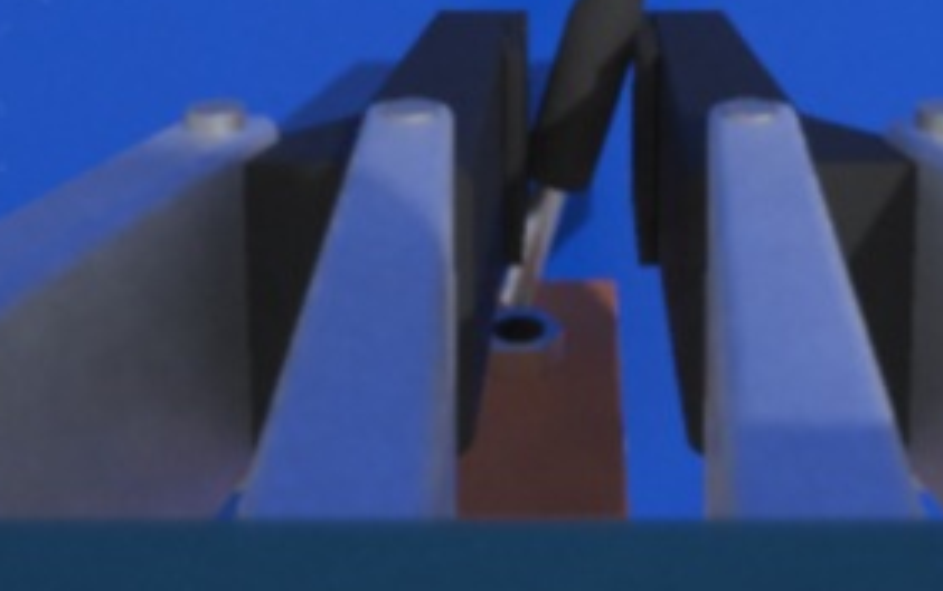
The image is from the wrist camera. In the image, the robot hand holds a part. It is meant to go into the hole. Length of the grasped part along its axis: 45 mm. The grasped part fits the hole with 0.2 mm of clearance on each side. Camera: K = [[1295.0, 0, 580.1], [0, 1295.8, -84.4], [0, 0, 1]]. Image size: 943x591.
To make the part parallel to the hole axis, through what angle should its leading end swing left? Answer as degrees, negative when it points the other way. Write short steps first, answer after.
Leading end at [515, 302]
30 mm back along its center line: [585, 82]
If it were straight, that would be at [512, 66]
The difference has a component of 72.6 px right
At about 8.7 px/mm, that's 72.6 / 8.7 = 8.3 mm
Its rear end leans asin(8.3 / 30) = 16° that way, so its leading end points left
=> -16
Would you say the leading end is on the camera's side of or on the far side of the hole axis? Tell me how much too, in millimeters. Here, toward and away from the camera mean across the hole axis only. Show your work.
Leading end at [515, 302], hole at [518, 329]
Gap along the axis ≈ 1.6 mm
Pushed straight in, it lands at [515, 314]
Its miss has a component of 14.8 px away from the camera
Scale that way ≈ 4.37 px/mm
Offset = 14.8 / 4.37 = 3.4 mm
=> far side, 3.4 mm
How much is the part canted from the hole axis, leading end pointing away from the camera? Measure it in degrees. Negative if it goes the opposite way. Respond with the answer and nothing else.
5
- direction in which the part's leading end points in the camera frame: [-0.28, 0.92, 0.27]
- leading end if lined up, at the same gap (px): [518, 316]
